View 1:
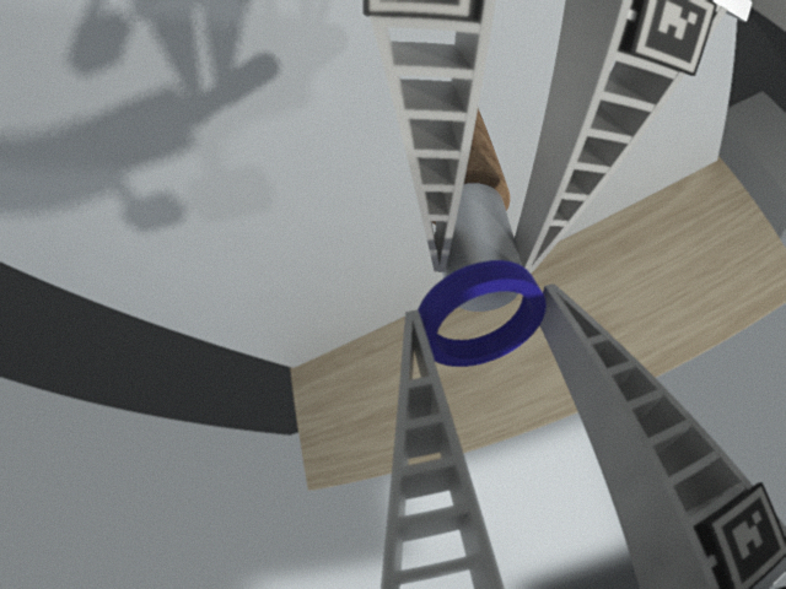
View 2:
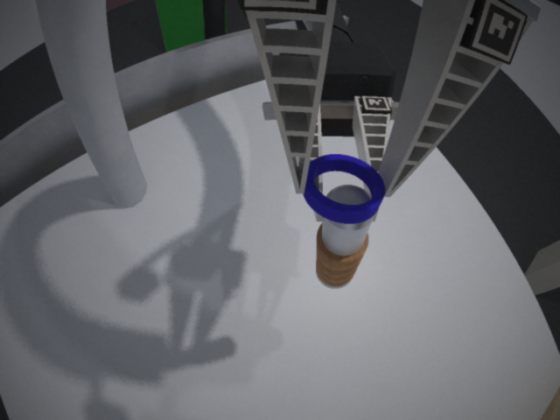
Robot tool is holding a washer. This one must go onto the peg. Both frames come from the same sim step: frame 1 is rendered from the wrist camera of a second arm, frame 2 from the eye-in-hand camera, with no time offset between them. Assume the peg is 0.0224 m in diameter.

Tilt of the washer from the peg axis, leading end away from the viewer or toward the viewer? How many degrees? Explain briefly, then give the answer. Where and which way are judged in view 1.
If it were straight, the washer would be seen about 60° from end-on
It's seen about 52° from end-on
Its back end leans 60 - 52 = 8° toward the viewer, so its leading end points away from the viewer
=> 8° away
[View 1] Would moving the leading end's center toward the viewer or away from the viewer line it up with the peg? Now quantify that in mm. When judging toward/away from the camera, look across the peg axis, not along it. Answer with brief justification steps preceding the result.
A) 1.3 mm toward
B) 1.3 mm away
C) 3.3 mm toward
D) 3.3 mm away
View 1: leading end at (477, 308), peg at (486, 294)
View 2: leading end at (341, 192), peg at (350, 204)
Let g be the gap along the axis, d the offset away from view 1's camera, and s the offset to the right in view 1
s ≈ -2.9 mm
In view 1 it looks 3.1 mm out along the axis: 0.85 g + 0.53 d + 0.01 s = 3.1
In view 2 it looks 4.0 mm out along the axis: 0.51 g - 0.73 d + 0.45 s = 4.0
Solving: g = 5.7 mm, d = -3.3 mm
=> D
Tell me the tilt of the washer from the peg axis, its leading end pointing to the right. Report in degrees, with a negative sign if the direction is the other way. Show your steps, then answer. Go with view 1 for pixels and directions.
Leading end at (477, 308)
10 mm back along its center line: (490, 338)
If it were straight, that would be at (483, 343)
The difference has a component of 8.4 px to the right
At about 4.16 px/mm, that's 8.4 / 4.16 = 2.0 mm
Its back end leans asin(2.0 / 10) = 12° that way, so its leading end points to the left
=> -12
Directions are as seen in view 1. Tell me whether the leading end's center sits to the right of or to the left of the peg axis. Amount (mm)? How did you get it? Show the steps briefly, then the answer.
Leading end at (477, 308), peg at (486, 294)
Gap along the axis ≈ 5.8 mm
Pushed straight on, it lands at (474, 289)
Its miss has a component of 11.0 px to the left
Scale that way ≈ 3.76 px/mm
Offset = 11.0 / 3.76 = 2.9 mm
=> 2.9 mm left
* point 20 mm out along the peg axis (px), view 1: (498, 362)
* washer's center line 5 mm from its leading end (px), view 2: (344, 183)
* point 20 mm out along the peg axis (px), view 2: (355, 175)
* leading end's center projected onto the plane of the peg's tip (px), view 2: (340, 199)
